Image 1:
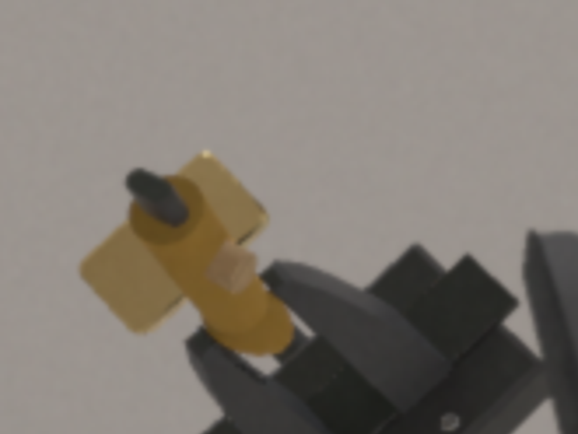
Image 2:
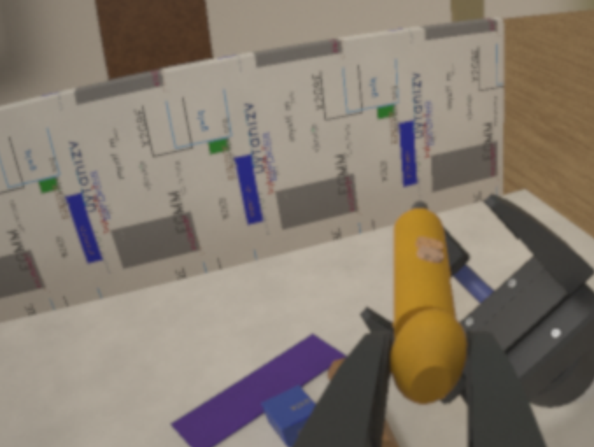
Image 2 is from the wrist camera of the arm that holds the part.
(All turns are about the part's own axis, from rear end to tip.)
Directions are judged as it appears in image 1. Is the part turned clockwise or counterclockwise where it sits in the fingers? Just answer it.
Counterclockwise

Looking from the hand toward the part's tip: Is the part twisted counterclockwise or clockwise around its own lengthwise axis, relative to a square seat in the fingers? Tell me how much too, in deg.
Clockwise, 20 degrees
